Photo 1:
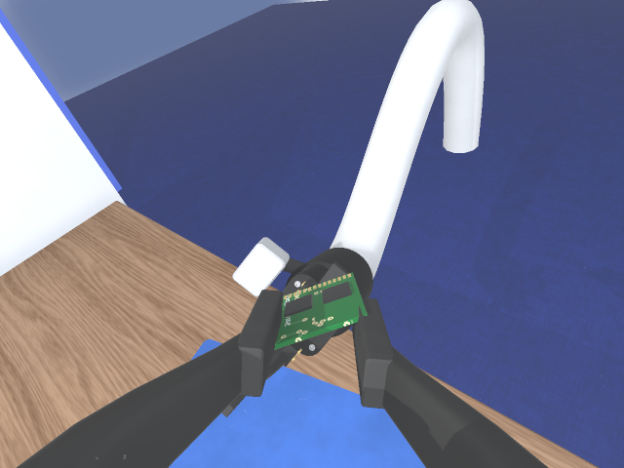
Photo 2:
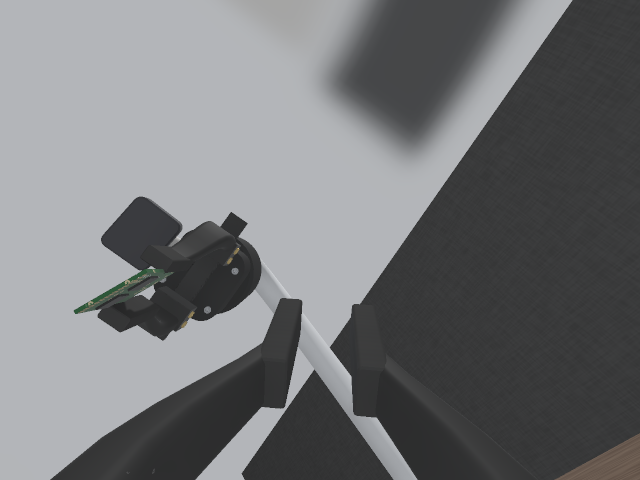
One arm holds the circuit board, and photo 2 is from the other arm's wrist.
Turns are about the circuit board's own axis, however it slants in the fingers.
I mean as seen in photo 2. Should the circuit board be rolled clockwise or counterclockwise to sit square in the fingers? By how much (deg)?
24° counterclockwise

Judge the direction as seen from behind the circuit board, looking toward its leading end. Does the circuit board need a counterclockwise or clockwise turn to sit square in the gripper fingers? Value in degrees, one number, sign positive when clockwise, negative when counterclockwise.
+24

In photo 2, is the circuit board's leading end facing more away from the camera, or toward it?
toward

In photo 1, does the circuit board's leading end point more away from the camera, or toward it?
away
